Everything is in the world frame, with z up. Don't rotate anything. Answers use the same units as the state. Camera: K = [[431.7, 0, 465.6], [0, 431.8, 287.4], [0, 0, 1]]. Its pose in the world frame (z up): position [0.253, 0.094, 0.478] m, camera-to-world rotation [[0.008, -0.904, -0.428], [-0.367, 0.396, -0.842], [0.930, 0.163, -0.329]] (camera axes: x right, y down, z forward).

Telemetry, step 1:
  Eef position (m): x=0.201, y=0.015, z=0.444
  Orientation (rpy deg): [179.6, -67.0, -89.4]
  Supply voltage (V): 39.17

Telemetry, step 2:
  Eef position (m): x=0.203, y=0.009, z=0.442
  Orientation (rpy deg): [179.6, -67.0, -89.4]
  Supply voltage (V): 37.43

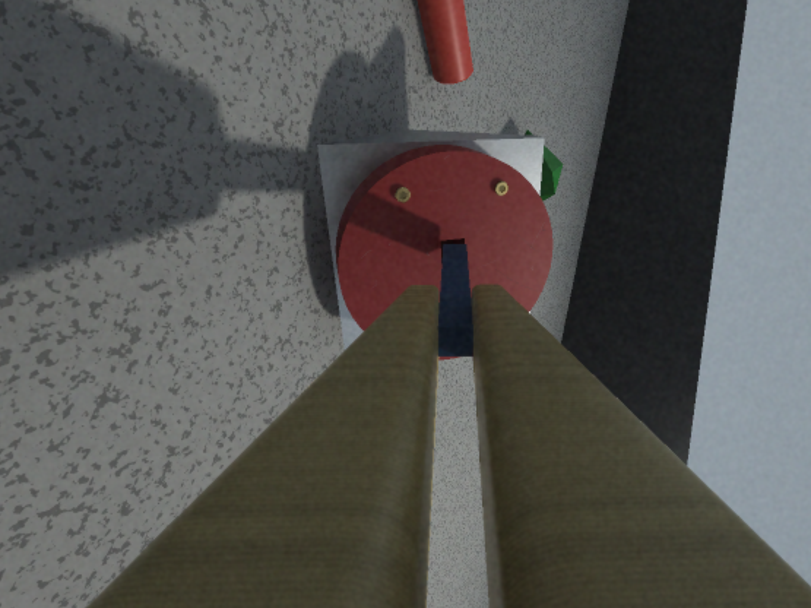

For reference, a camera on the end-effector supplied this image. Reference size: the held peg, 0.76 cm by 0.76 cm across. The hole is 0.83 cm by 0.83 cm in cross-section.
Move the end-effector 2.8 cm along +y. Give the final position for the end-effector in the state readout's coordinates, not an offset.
x=0.203, y=0.037, z=0.442
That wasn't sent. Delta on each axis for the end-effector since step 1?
x=0.002, y=-0.006, z=-0.002
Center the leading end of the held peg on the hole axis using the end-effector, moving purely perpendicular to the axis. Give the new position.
x=0.203, y=0.009, z=0.443
